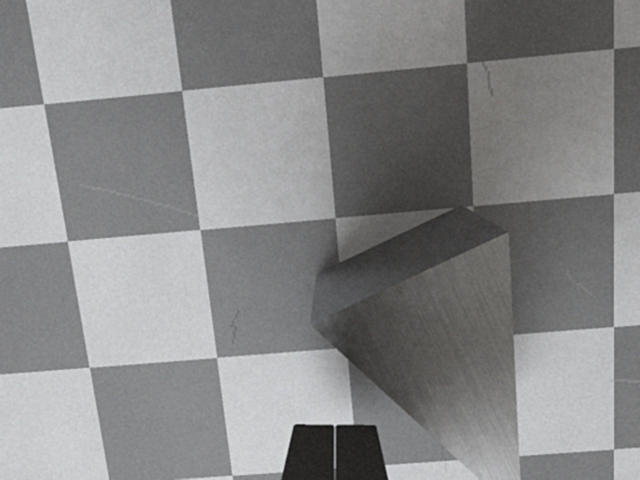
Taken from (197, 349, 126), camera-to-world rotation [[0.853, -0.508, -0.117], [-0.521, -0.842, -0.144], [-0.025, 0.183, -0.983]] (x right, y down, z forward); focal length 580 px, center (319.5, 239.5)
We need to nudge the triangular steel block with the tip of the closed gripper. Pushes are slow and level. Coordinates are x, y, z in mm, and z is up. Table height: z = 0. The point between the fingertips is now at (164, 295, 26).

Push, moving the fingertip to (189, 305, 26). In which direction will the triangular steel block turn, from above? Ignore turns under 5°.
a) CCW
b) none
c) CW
b

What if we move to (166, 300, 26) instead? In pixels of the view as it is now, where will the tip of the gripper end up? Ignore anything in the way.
(330, 448)

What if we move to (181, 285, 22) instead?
(435, 458)

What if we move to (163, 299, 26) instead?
(316, 458)
